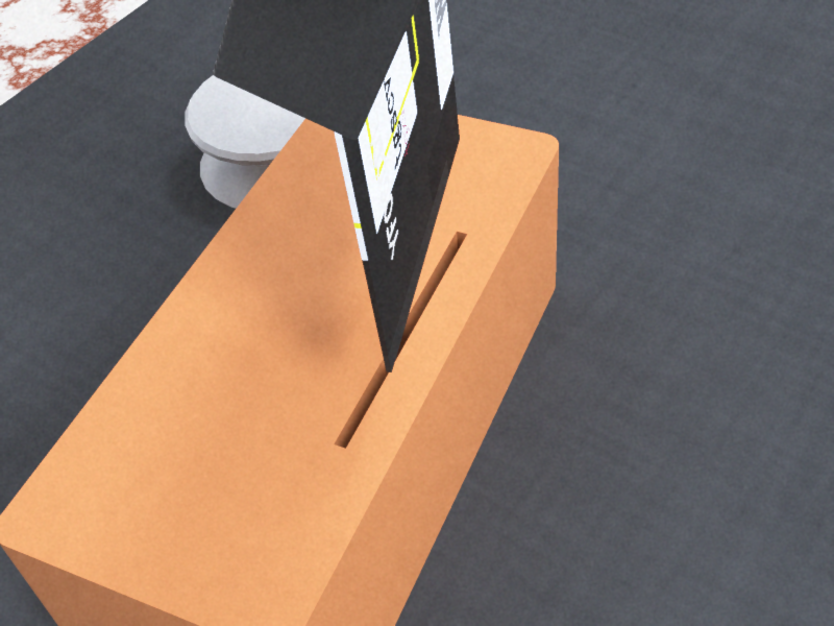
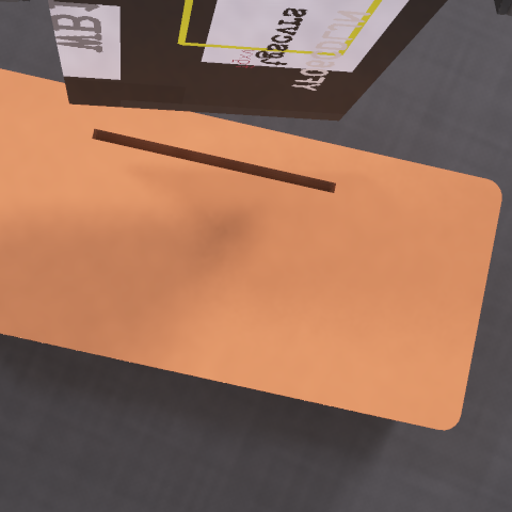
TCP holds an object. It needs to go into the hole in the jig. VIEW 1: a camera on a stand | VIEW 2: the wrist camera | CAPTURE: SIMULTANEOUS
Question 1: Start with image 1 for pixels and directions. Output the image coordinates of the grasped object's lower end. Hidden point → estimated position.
(426,246)

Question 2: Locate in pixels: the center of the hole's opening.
(405,331)

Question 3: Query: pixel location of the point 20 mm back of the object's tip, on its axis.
(414,163)

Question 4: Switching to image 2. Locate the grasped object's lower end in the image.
(206,110)

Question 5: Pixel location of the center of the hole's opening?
(214,160)

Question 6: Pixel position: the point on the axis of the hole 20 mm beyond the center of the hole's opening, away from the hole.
(219,135)

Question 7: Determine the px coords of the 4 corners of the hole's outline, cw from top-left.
(94,128), (336,183), (333,193), (92,138)

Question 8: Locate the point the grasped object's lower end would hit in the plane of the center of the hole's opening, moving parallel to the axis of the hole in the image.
(202,139)

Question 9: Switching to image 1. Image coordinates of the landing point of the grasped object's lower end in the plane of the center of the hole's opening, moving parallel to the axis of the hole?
(433,323)

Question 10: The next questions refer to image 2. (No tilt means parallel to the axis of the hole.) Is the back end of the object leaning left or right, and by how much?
Right, 4°

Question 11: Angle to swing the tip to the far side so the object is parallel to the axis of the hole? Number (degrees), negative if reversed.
0

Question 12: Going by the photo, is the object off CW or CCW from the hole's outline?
It's off 11° CCW.

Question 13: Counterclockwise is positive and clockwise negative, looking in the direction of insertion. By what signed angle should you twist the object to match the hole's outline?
-11°

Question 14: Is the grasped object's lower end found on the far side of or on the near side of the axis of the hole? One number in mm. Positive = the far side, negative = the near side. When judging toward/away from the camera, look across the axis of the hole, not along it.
4.4

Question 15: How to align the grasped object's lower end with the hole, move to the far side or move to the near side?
Near side

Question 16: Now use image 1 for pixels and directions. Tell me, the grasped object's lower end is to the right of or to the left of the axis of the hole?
Right

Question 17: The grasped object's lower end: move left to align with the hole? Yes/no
Yes
